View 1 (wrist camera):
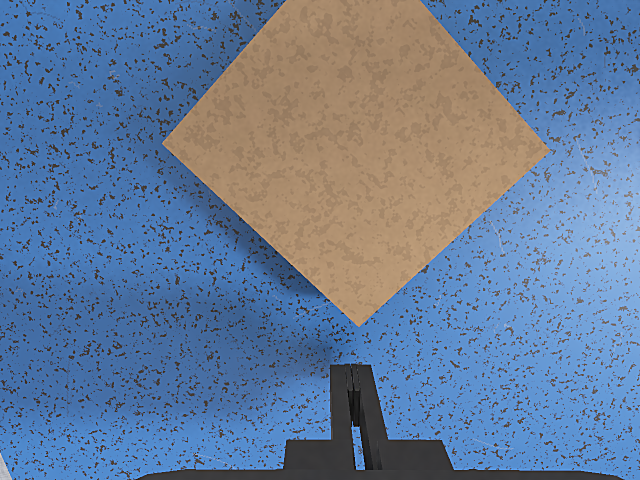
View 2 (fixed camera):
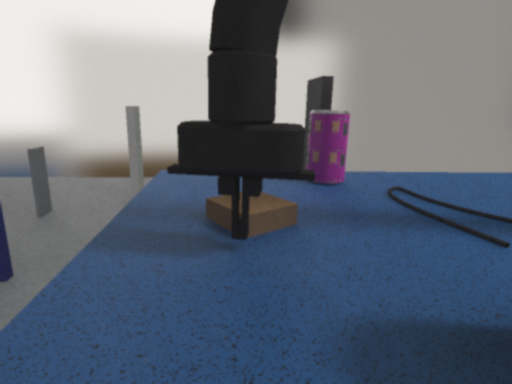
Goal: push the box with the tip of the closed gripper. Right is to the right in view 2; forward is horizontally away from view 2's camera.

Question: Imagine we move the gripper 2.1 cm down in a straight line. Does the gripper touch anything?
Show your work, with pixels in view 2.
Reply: Path of the gripper's tip: (240, 237) to (239, 258)
Height above the table: 1.1 cm to -1.0 cm
After 1.3 cm, a finger hits the table at (242, 246).
Answer: Yes
